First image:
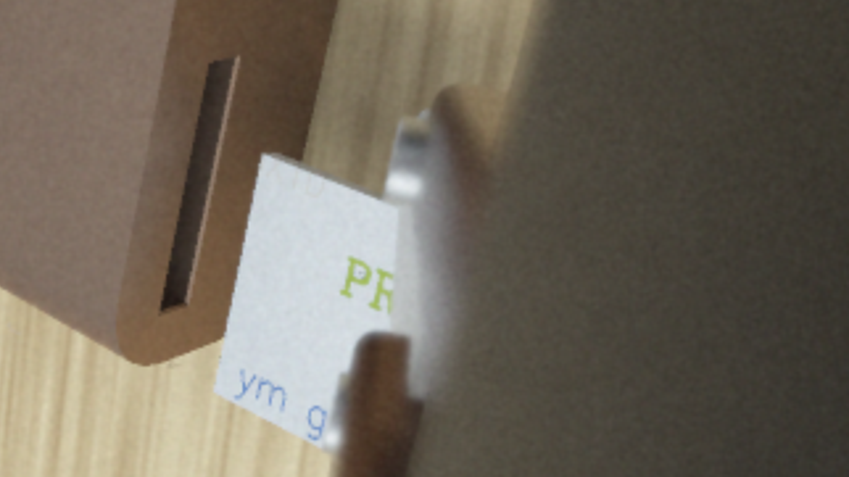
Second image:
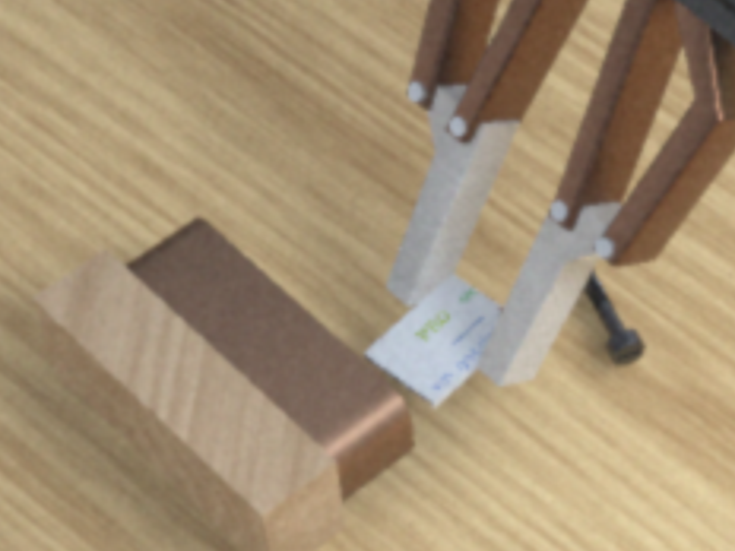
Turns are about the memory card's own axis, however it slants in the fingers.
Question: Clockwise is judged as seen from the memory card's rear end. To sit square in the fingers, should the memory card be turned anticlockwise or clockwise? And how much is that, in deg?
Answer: Anticlockwise, 5°
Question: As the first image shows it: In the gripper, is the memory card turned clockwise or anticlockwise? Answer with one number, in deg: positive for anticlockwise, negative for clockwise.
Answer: -5
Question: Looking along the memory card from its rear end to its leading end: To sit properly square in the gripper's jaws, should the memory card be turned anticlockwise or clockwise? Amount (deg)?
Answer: Anticlockwise, 5°
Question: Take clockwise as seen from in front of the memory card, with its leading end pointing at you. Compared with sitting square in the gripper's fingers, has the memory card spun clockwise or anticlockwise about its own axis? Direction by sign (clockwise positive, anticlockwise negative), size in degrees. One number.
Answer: -5
